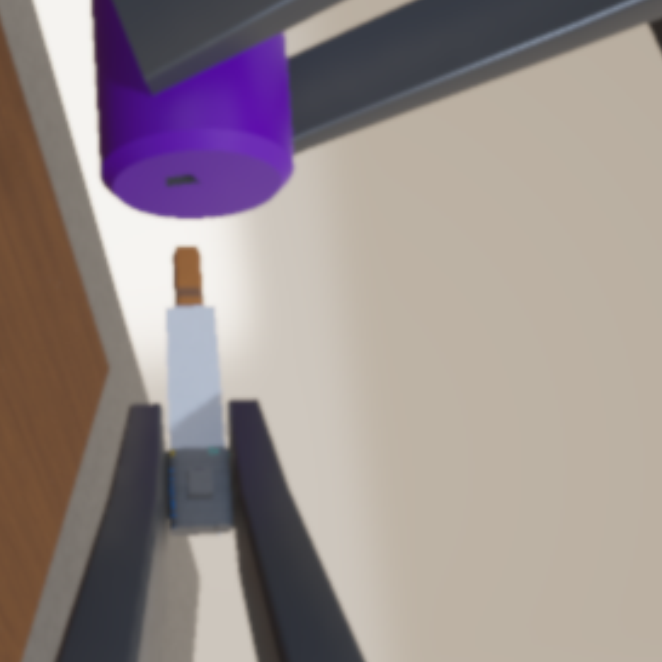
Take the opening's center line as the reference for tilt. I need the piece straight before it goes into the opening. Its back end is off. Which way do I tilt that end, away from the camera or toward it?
Away from the camera.
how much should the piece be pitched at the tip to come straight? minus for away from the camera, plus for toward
+10°
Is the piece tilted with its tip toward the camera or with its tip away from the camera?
It's tilted 10° with its tip away from the camera.
